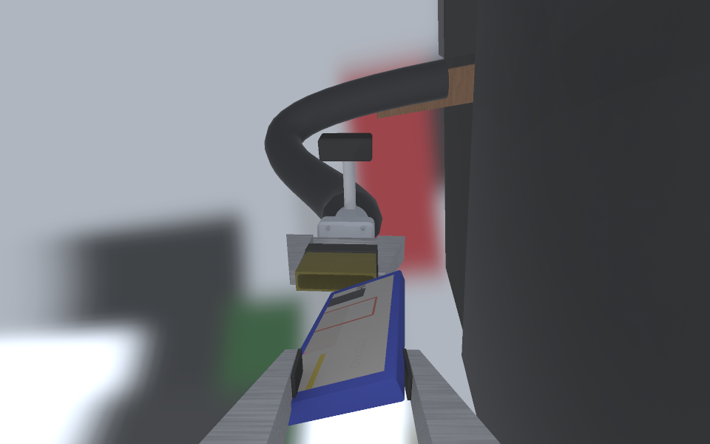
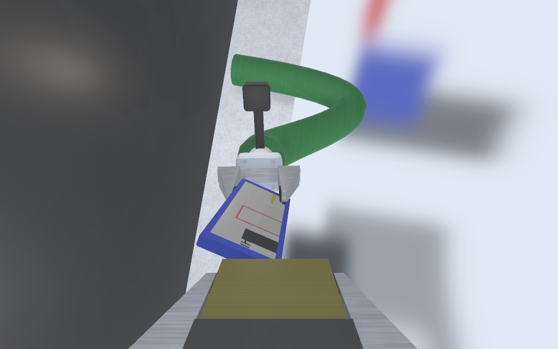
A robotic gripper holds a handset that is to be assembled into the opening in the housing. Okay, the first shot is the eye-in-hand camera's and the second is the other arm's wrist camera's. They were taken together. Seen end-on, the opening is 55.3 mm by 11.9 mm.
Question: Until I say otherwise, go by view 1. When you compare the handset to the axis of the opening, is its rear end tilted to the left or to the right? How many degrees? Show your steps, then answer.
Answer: Leading end at (366, 287)
50 mm back along its center line: (354, 330)
If it were straight, that would be at (364, 335)
The difference has a component of 11.4 px to the left
At about 1.95 px/mm, that's 11.4 / 1.95 = 5.8 mm
Its rear end leans asin(5.8 / 50) = 7° that way, so its leading end points to the right
Answer: left, 7°
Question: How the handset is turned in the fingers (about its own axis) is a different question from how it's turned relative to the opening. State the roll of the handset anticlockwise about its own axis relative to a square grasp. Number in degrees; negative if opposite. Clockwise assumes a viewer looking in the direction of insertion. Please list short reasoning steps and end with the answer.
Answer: Across its leading end, its midline runs from (332, 298) to (403, 275)
Square in the fingers, that would run from (329, 284) to (405, 290)
So it's rolled about 23° anticlockwise
Answer: 23
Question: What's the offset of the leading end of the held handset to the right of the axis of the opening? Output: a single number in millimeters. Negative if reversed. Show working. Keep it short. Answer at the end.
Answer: Leading end at (366, 287), opening at (335, 282)
Gap along the axis ≈ 9.6 mm
Pushed straight in, it lands at (367, 280)
Its miss has a component of 30.8 px to the right
Scale that way ≈ 1.39 px/mm
Offset = 30.8 / 1.39 = 22.2 mm
Answer: 22.2
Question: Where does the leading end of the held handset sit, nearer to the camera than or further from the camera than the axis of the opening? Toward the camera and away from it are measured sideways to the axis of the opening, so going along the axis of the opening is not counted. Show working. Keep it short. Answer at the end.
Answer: View 1: leading end at (366, 287), opening at (335, 282)
View 2: leading end at (238, 257), opening at (275, 270)
Let g be the gap along the axis, d the offset away from view 1's camera, and s the offset to the right in view 1
s ≈ 22.1 mm
In view 1 it looks -1.8 mm out along the axis: 0.48 g + 0.87 d - 0.1 s = -1.8
In view 2 it looks 7.0 mm out along the axis: 0.63 g - 0.76 d - 0.13 s = 7.0
Solving: g = 9.8 mm, d = -4.9 mm
Answer: nearer
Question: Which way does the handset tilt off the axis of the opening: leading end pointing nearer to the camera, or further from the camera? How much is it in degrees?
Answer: further, 2°
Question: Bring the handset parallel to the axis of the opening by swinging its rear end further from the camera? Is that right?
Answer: yes
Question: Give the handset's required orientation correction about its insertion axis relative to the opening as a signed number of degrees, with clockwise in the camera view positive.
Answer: 23°
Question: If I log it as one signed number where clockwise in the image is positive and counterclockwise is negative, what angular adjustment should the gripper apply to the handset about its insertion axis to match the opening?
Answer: 23°
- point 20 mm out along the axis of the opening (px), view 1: (331, 296)
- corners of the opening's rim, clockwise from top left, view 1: (297, 273), (374, 275), (373, 290), (298, 288)
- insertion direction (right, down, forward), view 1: [0.06, -0.27, 0.96]
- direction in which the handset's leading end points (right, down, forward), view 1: [0.17, -0.22, 0.96]
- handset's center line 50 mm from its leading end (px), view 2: (255, 215)
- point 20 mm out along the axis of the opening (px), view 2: (275, 249)
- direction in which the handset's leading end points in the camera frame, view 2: [-0.11, 0.33, -0.94]
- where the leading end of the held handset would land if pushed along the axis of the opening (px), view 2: (235, 267)
